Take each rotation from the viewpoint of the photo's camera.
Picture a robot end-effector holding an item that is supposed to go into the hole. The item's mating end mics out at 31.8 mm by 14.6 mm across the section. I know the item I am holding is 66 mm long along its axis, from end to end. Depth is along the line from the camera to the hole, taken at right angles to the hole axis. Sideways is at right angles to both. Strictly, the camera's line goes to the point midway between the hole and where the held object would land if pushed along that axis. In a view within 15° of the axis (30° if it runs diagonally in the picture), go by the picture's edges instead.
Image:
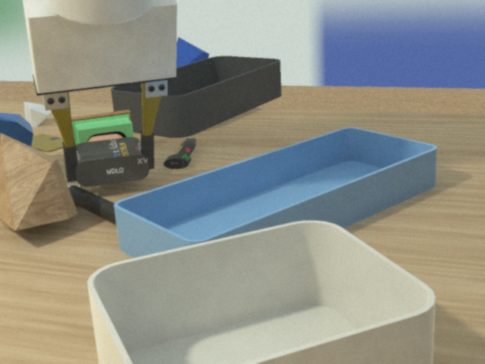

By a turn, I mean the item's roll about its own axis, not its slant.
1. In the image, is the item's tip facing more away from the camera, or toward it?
Away
